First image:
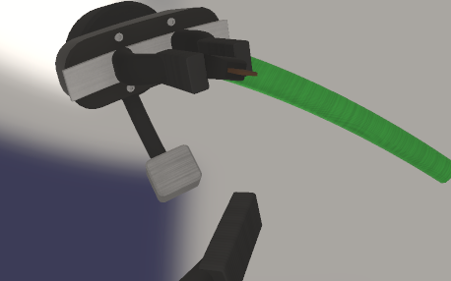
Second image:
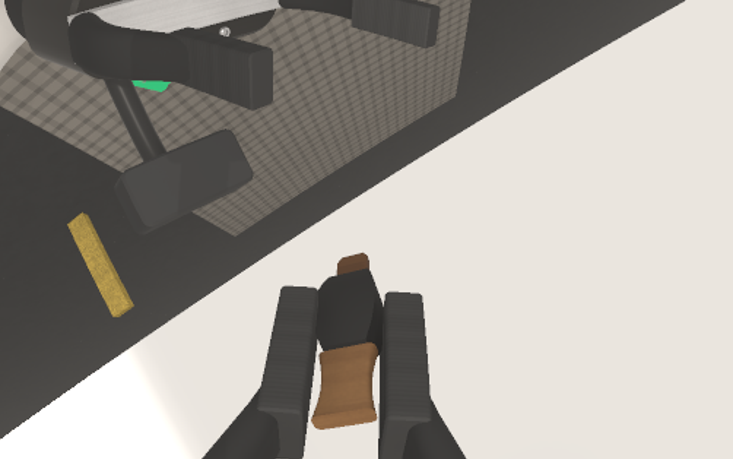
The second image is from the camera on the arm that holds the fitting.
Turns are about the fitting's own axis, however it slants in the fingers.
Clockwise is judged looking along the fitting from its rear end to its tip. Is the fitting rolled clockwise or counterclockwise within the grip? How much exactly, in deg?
Counterclockwise, 20 deg

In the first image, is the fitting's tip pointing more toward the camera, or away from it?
Toward

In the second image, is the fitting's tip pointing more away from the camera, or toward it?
Away
